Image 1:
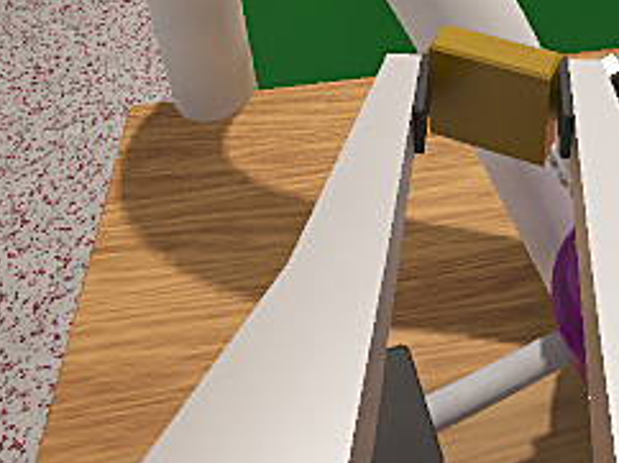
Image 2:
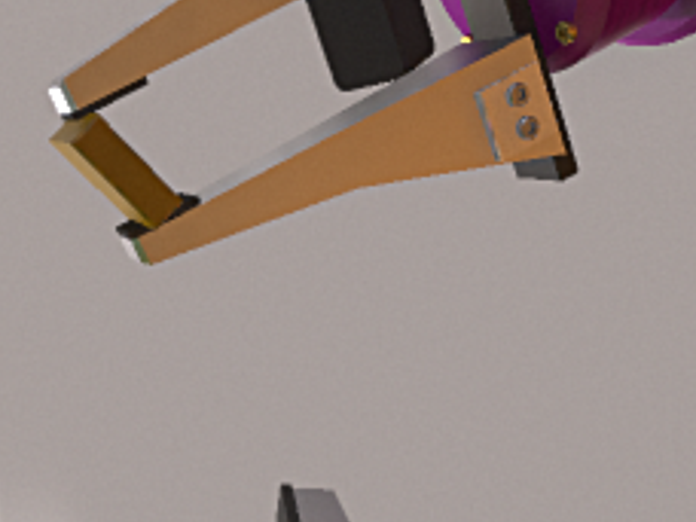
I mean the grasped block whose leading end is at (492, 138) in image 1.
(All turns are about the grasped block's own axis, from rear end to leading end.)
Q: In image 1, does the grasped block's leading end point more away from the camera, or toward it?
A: Away
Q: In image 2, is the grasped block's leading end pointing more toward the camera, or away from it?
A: Toward
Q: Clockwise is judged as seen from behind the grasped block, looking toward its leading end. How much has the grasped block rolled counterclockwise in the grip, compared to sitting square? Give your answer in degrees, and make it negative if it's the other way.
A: -20
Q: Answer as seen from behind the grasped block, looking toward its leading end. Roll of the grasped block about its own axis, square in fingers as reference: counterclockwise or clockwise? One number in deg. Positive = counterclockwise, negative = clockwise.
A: -20
